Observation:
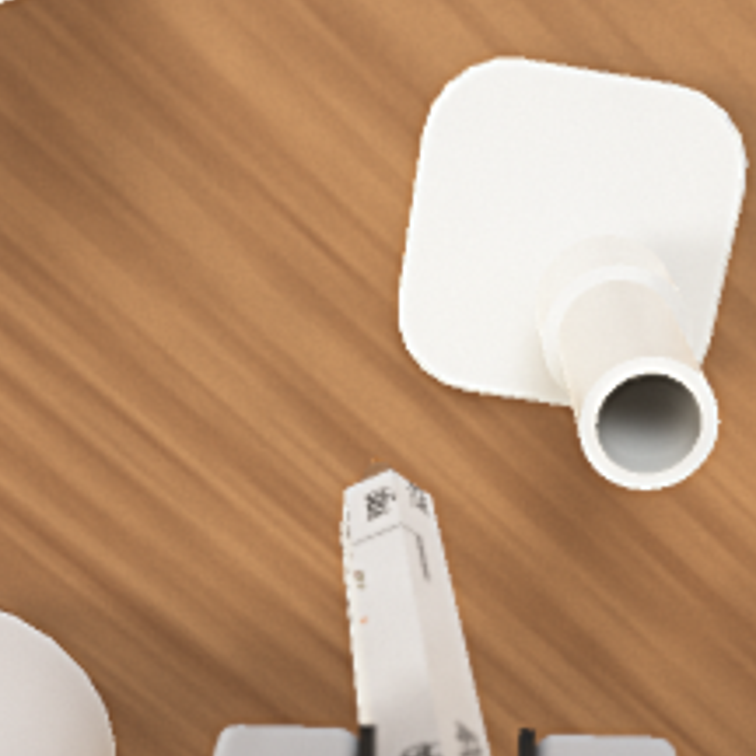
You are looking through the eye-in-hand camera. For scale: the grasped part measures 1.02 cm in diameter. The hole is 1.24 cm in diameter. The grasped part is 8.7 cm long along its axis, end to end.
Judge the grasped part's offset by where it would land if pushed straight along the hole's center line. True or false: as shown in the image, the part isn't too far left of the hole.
False

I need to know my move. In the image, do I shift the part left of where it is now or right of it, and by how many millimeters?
Right of it, 31.2 mm

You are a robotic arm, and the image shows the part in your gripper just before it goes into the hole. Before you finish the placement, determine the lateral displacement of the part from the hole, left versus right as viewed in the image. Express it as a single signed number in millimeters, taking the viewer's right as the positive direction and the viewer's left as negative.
-31.2 mm

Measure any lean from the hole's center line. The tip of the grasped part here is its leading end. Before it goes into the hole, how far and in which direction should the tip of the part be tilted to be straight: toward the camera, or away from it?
1.7° away from the camera

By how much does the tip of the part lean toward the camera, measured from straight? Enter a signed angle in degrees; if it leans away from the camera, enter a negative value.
1.7°

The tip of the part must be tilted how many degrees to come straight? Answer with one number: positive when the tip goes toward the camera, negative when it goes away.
-1.7°

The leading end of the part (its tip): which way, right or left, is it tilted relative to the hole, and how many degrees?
Left, 4.5°

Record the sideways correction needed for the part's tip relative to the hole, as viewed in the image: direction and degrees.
Right, 4.5°
